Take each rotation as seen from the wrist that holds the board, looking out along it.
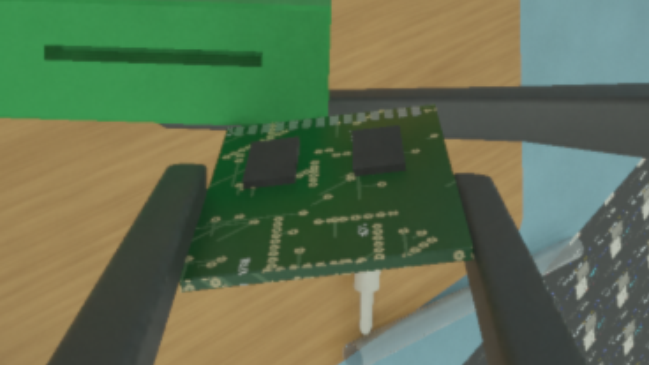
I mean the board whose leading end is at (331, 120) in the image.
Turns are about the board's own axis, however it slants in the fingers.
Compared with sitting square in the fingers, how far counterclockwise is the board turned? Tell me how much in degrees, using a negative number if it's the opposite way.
9
